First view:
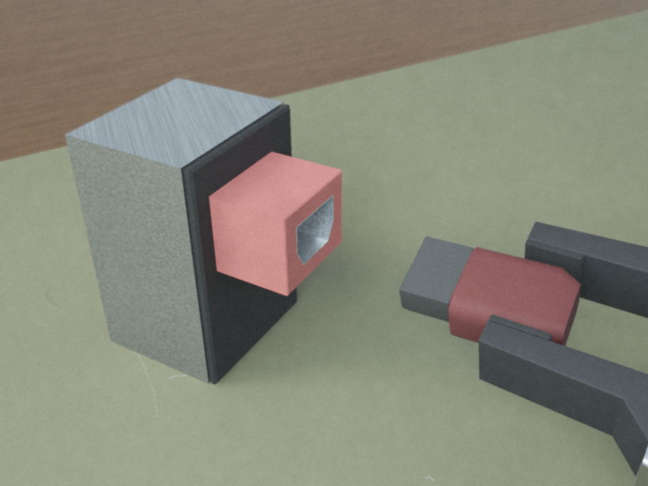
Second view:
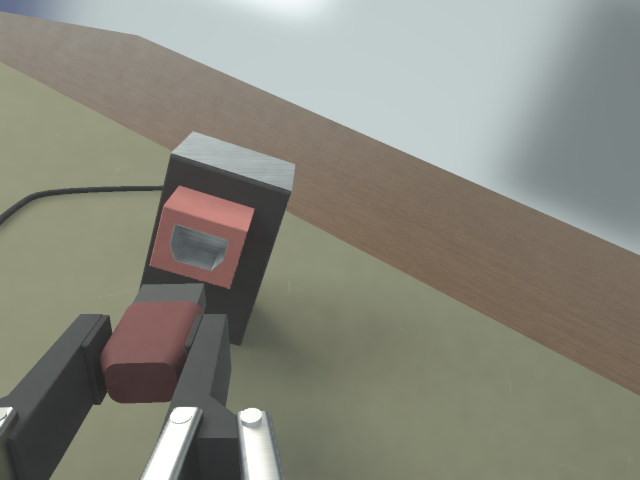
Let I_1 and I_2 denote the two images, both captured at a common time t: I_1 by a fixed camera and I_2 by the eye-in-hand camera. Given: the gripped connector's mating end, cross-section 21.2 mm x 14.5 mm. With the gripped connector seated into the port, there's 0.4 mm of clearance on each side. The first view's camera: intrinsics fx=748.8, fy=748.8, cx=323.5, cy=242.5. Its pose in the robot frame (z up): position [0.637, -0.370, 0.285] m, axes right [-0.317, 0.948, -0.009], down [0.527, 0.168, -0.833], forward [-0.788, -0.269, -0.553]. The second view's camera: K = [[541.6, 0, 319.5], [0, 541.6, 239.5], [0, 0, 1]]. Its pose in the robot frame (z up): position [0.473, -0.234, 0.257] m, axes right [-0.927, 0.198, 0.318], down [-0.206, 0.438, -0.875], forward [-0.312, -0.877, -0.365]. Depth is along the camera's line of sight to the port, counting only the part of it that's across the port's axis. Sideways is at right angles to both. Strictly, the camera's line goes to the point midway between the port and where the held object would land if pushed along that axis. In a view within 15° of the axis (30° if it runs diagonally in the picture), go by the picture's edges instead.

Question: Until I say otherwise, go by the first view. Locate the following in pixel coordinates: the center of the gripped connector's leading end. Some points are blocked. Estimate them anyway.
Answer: (414, 277)
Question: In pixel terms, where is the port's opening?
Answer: (315, 232)
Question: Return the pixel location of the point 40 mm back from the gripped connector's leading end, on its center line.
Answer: (547, 313)
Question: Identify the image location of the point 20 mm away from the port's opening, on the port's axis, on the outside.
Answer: (372, 249)
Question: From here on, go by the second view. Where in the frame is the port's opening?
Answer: (197, 249)
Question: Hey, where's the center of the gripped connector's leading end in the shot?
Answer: (175, 302)
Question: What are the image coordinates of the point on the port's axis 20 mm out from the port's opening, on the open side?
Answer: (187, 270)
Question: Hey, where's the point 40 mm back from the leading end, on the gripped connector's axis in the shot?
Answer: (147, 369)
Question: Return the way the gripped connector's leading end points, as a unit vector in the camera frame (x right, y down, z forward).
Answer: [-0.05, -0.38, 0.93]
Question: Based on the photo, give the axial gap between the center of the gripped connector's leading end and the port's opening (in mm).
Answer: 34.3 mm
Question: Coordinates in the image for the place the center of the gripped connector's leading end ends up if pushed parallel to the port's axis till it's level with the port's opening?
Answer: (195, 261)
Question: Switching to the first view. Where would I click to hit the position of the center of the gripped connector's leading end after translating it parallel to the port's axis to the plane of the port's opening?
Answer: (316, 246)
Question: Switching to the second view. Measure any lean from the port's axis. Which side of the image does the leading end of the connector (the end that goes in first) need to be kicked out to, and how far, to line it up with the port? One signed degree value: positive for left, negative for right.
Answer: -1.6°
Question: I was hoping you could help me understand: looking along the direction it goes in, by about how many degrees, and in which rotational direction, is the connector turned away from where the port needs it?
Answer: 18.5° counterclockwise
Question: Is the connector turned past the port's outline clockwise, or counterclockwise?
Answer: counterclockwise
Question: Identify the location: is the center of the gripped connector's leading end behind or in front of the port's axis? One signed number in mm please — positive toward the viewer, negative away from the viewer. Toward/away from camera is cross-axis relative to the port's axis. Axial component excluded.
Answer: -5.4
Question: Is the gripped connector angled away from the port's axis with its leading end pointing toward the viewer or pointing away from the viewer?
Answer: Away
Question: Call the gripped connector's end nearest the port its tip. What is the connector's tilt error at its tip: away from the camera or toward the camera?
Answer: The tip is off by 1.7° away from the camera.
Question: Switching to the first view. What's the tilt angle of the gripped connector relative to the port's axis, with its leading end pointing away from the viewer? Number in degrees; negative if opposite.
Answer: -0.6
